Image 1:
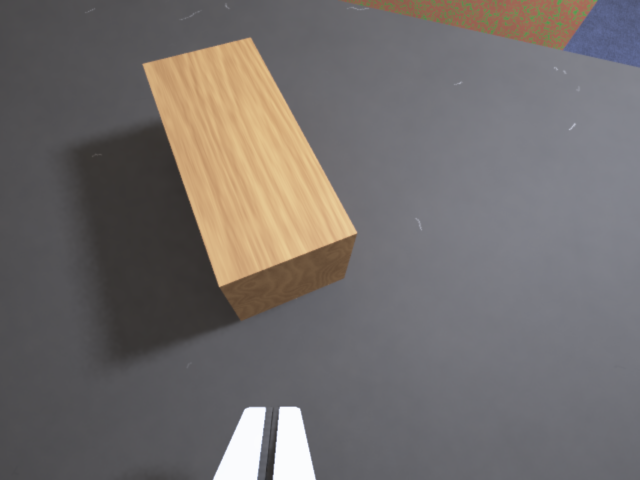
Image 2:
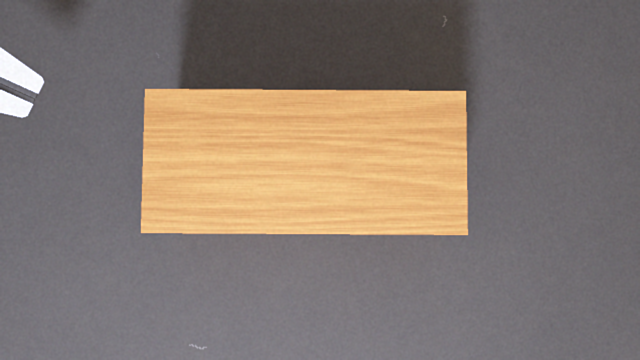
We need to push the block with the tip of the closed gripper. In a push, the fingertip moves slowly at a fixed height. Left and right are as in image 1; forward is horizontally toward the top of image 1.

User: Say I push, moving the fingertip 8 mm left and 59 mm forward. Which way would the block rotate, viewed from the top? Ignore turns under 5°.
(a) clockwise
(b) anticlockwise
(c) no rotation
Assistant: c
